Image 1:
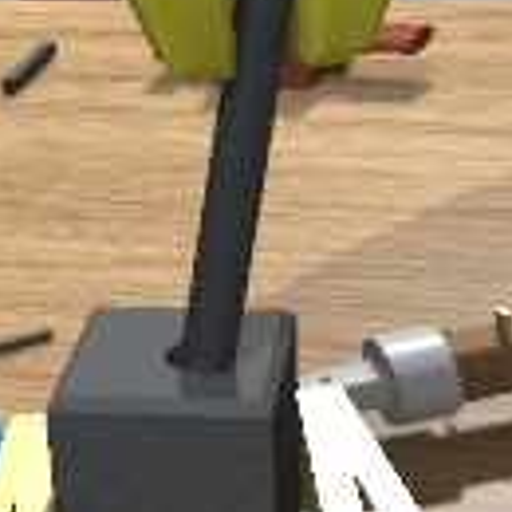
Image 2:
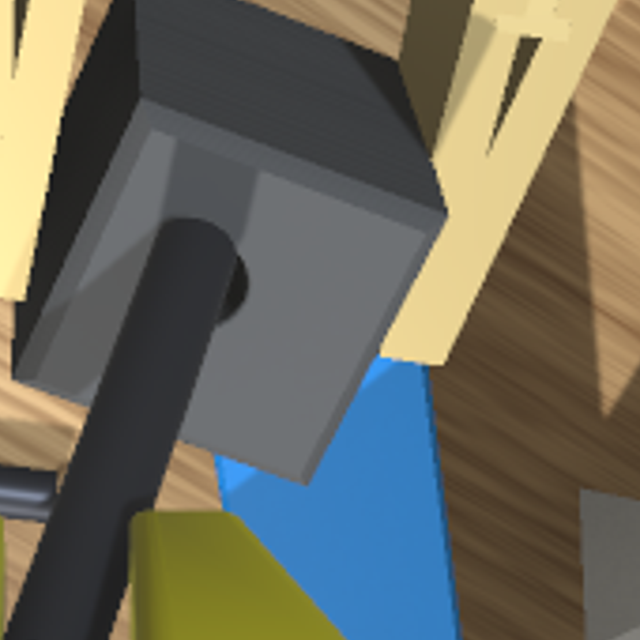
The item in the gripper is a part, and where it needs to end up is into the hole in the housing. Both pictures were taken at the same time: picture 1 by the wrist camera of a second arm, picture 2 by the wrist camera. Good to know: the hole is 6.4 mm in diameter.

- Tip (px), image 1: (207, 357)
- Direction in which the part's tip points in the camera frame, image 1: [-0.14, 0.97, 0.21]
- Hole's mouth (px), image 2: (197, 284)
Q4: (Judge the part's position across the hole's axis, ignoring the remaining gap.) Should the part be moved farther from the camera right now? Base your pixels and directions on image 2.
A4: Yes
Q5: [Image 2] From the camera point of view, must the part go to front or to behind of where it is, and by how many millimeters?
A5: To behind, 3 mm
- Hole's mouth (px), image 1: (198, 354)
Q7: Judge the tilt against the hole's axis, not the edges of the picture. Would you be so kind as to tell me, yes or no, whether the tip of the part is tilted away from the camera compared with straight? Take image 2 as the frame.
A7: No
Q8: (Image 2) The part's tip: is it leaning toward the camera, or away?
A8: toward
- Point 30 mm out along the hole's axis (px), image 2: (223, 549)
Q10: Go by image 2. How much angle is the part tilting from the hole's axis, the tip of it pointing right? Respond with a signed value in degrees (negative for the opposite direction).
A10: 16
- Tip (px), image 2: (195, 252)
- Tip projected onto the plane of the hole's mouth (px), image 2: (194, 244)
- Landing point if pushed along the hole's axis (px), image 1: (208, 366)
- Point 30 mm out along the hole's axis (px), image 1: (181, 44)
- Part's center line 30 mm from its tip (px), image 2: (71, 596)
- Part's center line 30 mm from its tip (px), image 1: (259, 29)
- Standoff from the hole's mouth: 1 mm
